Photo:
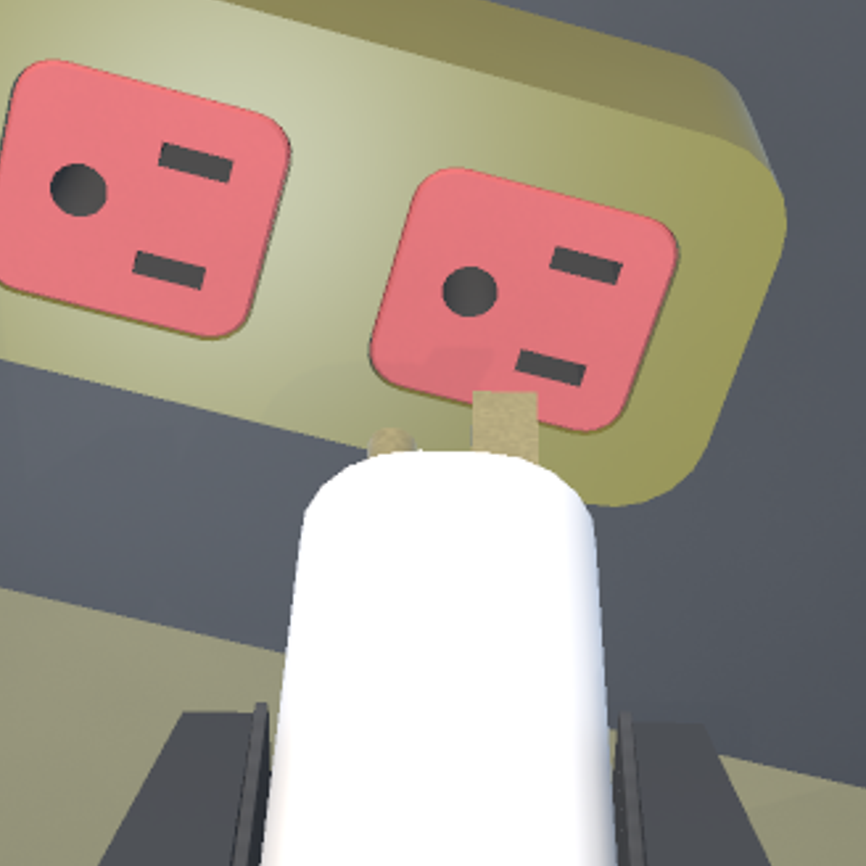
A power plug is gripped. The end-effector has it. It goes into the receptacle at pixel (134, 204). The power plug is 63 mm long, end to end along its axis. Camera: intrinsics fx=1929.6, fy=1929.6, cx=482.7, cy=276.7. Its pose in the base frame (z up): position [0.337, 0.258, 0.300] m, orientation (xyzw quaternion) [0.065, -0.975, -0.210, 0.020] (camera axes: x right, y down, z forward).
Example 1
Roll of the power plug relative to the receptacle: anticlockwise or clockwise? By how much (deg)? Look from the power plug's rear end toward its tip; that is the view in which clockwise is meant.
anticlockwise, 14.6 deg

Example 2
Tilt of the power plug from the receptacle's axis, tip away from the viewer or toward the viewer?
toward

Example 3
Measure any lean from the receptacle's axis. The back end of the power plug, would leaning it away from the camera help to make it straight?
No

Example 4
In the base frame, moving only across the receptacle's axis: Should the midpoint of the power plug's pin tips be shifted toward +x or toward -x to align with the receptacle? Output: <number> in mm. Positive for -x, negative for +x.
-35.2

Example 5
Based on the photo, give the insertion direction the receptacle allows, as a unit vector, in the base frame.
[0.00, 0.00, -1.00]

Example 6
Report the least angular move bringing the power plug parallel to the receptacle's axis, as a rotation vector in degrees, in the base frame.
[10, 0, 0]

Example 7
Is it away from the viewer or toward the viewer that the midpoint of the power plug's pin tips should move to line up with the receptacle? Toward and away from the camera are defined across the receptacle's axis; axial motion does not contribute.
toward

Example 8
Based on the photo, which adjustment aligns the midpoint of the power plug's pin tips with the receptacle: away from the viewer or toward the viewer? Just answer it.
toward

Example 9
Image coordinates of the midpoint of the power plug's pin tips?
[451, 444]

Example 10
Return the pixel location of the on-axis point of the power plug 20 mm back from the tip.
[447, 582]

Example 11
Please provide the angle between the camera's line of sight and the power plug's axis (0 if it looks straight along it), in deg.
38.9 deg

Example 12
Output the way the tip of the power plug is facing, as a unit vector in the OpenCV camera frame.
[0.00, -0.56, 0.83]

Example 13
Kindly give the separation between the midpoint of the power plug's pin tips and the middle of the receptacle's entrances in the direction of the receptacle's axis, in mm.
18.3 mm

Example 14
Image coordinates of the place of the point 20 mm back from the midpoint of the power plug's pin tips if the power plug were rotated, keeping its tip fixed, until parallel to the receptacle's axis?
[450, 553]

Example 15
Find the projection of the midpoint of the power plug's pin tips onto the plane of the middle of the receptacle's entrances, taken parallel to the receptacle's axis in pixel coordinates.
[451, 361]
